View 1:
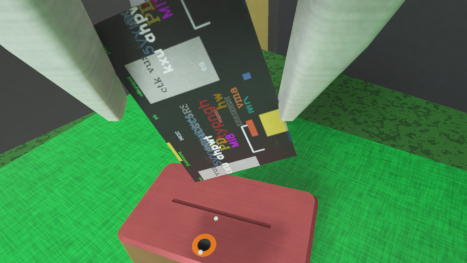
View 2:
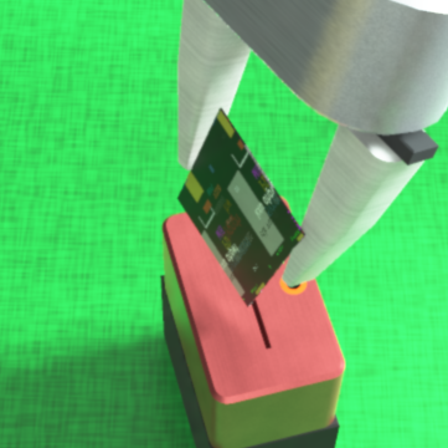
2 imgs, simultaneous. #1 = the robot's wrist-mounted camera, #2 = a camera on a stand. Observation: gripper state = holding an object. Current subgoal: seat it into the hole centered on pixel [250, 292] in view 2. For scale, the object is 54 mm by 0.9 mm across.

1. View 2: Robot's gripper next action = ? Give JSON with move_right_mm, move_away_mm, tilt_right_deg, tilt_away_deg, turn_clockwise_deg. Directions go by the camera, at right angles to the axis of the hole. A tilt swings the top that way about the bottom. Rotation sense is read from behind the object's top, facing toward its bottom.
{"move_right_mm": 16.4, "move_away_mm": -5.7, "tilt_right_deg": -12, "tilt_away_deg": 13, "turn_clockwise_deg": 20}
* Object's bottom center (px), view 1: (244, 169)
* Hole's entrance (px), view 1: (218, 212)
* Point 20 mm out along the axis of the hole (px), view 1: (214, 187)
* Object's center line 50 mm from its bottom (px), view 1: (201, 89)
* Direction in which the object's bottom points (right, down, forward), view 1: [0.36, 0.71, 0.61]
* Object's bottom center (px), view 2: (212, 252)
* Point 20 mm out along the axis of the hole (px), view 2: (252, 267)
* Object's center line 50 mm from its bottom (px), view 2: (239, 208)
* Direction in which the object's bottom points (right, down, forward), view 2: [-0.24, 0.29, 0.93]
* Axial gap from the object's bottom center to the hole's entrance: 21.4 mm
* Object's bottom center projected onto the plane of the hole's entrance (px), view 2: (212, 279)
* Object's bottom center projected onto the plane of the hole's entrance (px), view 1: (245, 196)
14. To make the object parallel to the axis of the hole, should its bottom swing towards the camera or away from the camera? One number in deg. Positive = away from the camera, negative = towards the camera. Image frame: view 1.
-0.3
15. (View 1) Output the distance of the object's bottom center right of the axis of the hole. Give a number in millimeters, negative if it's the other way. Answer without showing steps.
15.2
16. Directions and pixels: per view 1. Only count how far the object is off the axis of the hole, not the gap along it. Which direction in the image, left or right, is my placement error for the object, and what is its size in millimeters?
Right, 15.2 mm
